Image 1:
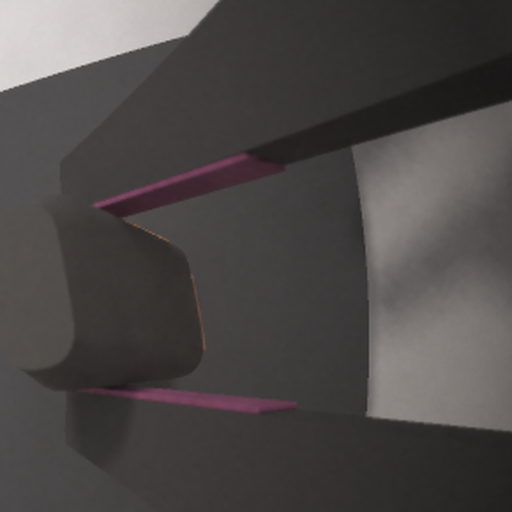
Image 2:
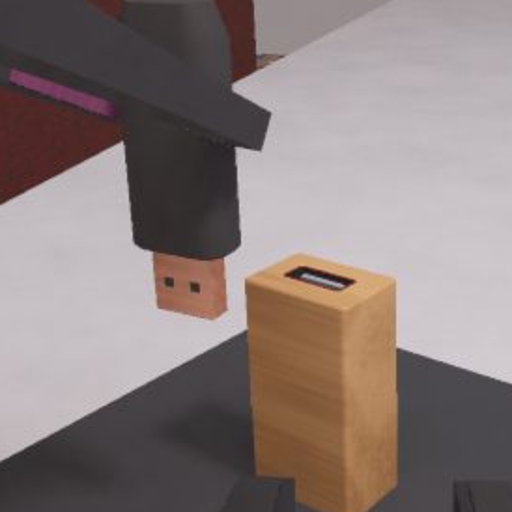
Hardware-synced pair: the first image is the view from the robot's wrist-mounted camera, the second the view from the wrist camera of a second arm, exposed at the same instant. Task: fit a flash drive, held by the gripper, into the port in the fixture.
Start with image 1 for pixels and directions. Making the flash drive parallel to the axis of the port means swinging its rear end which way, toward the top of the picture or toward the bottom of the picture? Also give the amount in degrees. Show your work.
Tip at (188, 315)
50 mm back along its center line: (45, 289)
If it were straight, that would be at (43, 293)
The difference has a component of 5.0 px toward the top of the picture
At about 10.83 px/mm, that's 5.0 / 10.83 = 0.5 mm
Its rear end leans asin(0.5 / 50) = 1° that way, so its tip points toward the bottom of the picture
Answer: down, 1°

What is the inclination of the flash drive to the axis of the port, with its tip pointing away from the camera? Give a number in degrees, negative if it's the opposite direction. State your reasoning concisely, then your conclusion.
Tip at (188, 315)
50 mm back along its center line: (45, 289)
If it were straight, that would be at (43, 293)
The difference has a component of 1.8 px nearer to the camera
At about 8.96 px/mm, that's 1.8 / 8.96 = 0.2 mm
Its rear end leans asin(0.2 / 50) = 0° that way
Answer: 0

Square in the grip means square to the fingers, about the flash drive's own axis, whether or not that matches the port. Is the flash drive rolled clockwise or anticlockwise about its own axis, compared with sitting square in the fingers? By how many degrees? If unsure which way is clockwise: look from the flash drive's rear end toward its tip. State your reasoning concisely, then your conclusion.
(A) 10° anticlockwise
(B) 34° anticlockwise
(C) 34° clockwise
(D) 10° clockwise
Across its tip, its midline runs from (181, 277) to (194, 353)
Square in the fingers, that would run from (187, 276) to (188, 353)
So it's rolled about 10° anticlockwise
Answer: A

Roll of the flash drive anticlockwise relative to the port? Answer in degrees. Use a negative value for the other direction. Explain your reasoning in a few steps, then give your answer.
Across its tip, its midline runs from (181, 277) to (194, 353)
Matched to the port, that would run from (187, 276) to (188, 353)
So it's rolled about 10° anticlockwise
Answer: 10

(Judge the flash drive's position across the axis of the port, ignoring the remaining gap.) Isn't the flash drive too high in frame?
No

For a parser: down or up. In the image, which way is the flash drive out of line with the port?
down

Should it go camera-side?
No.

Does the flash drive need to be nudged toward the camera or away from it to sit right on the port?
Away from it
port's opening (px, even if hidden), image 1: (59, 276)
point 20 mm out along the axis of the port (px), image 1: (1, 265)
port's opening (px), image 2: (319, 278)
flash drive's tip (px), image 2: (192, 310)
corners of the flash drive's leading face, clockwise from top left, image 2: (156, 308), (171, 298), (228, 311), (213, 321)
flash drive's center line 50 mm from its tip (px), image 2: (169, 19)
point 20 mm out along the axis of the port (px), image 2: (316, 176)
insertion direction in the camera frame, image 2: [0.03, 0.95, 0.32]
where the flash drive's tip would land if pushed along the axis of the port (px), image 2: (192, 316)
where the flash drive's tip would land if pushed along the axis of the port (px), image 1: (190, 315)

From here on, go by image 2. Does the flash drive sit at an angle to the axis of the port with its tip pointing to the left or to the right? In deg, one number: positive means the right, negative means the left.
0

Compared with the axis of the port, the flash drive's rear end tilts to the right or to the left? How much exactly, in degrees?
0°
